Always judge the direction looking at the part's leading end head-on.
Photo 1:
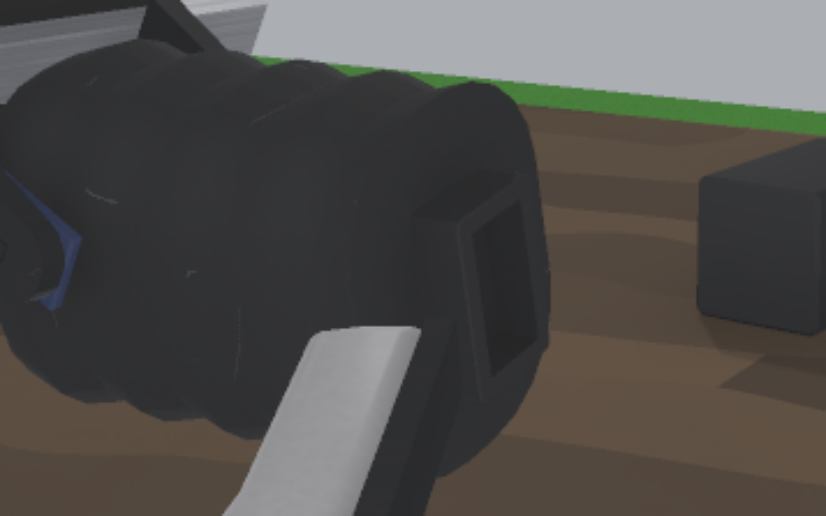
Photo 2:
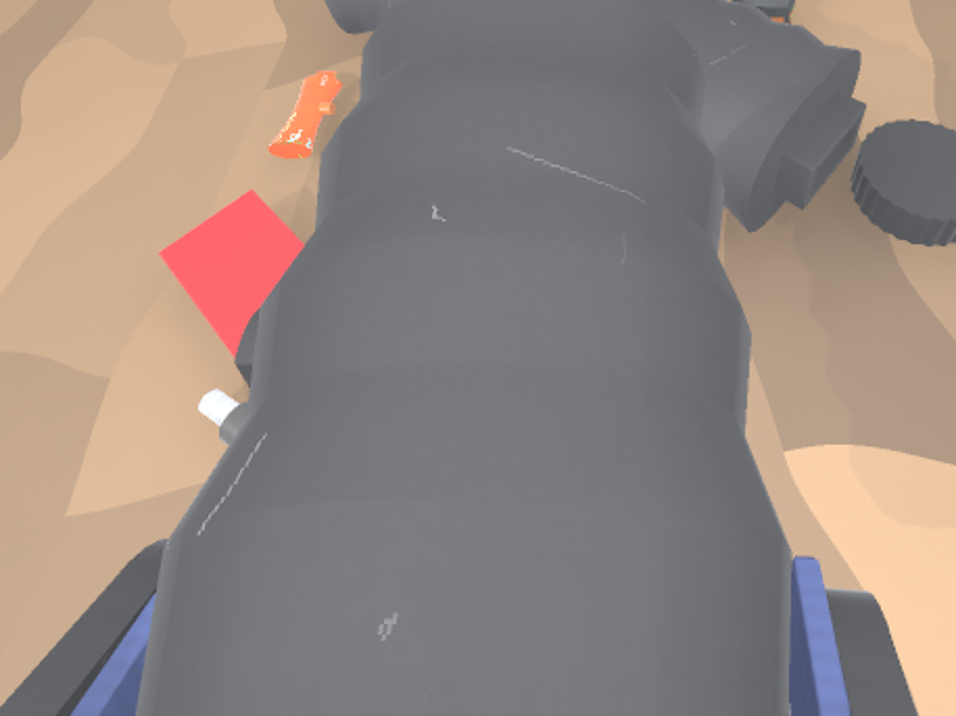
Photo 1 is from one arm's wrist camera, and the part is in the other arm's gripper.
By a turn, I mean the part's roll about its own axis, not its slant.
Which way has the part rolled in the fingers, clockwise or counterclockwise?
counterclockwise
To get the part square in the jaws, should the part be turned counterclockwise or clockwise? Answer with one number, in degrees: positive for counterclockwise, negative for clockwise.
-13
